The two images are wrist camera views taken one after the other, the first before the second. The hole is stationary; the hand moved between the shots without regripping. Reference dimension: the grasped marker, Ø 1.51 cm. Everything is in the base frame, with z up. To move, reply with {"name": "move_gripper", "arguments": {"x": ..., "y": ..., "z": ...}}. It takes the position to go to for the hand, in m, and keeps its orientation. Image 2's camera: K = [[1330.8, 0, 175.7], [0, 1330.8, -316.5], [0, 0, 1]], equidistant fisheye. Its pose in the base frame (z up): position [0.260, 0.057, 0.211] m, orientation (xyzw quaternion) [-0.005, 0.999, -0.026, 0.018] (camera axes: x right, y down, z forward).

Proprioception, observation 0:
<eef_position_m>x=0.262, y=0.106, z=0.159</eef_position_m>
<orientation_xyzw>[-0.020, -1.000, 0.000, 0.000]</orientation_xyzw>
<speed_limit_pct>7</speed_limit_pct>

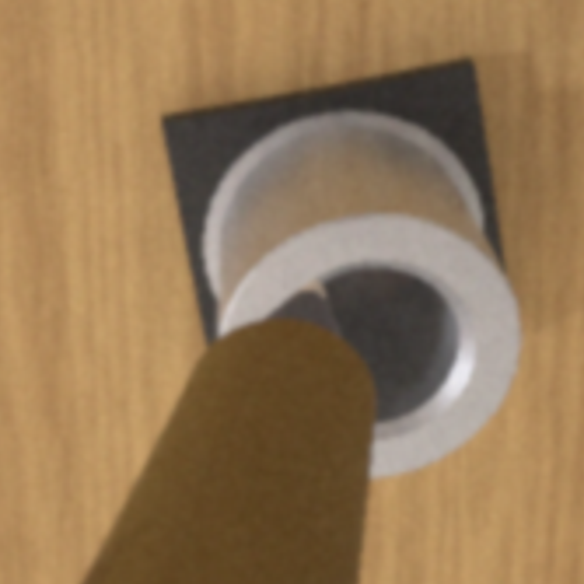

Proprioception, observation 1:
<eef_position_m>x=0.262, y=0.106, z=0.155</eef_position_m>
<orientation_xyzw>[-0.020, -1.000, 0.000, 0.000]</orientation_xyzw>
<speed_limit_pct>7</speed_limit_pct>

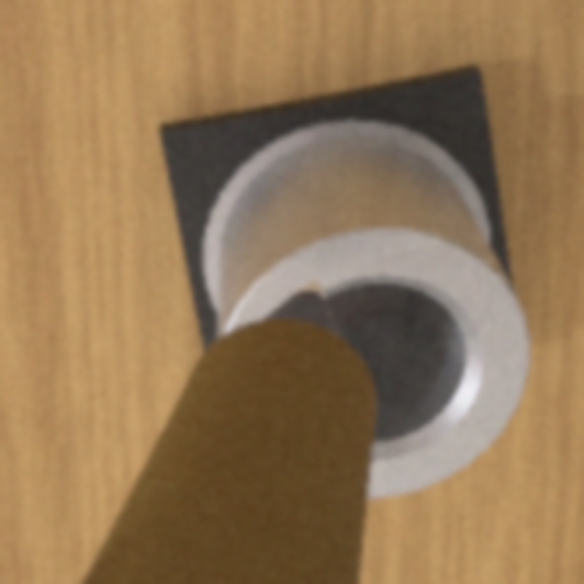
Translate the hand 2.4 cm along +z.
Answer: {"name": "move_gripper", "arguments": {"x": 0.262, "y": 0.106, "z": 0.179}}
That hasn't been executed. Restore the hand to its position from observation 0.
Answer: {"name": "move_gripper", "arguments": {"x": 0.262, "y": 0.106, "z": 0.159}}
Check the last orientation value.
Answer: [-0.020, -1.000, 0.000, 0.000]
